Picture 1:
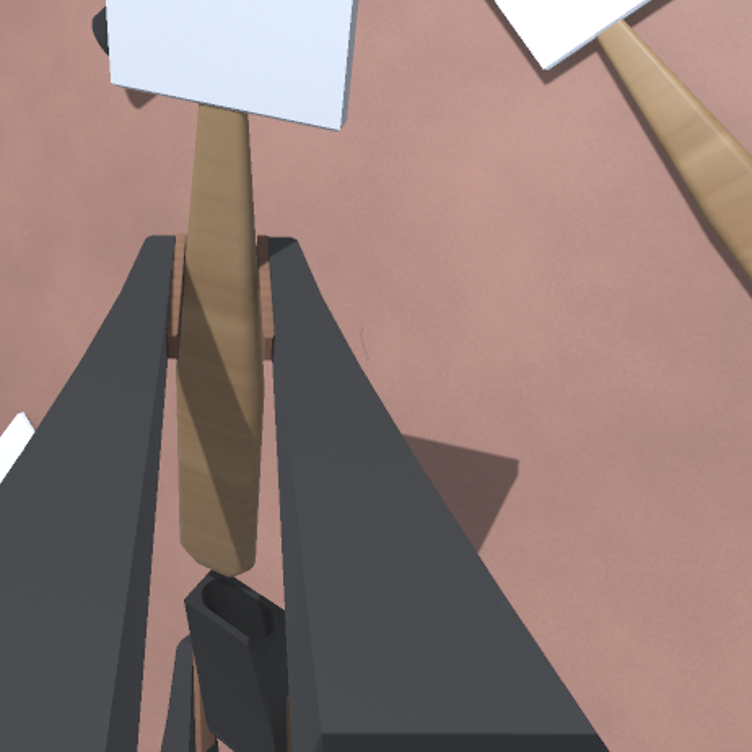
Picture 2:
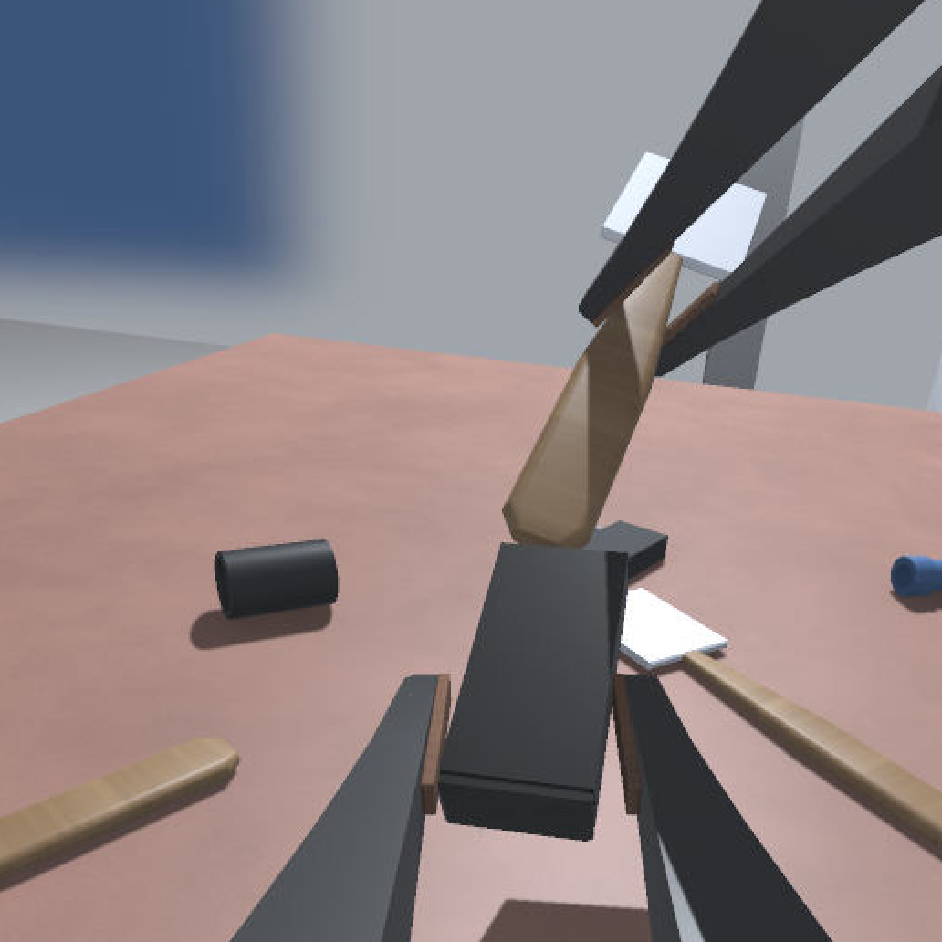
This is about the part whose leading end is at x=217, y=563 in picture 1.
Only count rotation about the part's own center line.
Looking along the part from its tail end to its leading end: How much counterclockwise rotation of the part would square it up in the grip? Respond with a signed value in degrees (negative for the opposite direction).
25

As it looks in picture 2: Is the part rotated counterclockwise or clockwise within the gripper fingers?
Counterclockwise

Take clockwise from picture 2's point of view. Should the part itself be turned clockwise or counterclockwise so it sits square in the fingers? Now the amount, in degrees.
Clockwise, 25°
